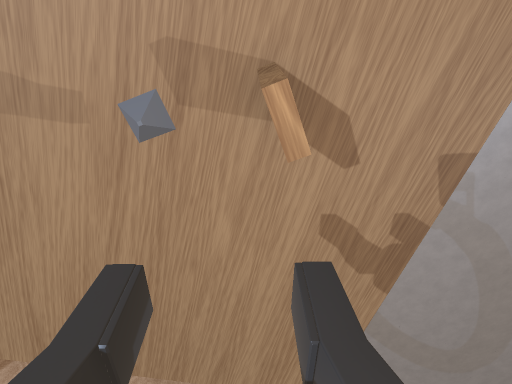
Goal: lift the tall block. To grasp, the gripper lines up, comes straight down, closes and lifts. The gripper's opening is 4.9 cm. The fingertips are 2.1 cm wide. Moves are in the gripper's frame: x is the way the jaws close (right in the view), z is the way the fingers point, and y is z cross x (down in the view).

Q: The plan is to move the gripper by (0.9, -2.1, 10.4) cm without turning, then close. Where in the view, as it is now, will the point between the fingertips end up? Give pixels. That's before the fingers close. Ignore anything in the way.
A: (248, 134)

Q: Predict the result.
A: A finger hits the tall block on the way in.

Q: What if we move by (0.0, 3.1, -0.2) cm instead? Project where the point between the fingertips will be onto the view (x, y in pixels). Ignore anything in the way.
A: (224, 350)

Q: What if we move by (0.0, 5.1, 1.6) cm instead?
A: (229, 341)

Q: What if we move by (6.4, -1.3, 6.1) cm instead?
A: (357, 175)

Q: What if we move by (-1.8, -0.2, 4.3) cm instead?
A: (188, 214)

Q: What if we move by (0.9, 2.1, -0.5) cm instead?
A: (246, 340)

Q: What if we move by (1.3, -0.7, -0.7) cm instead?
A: (260, 287)
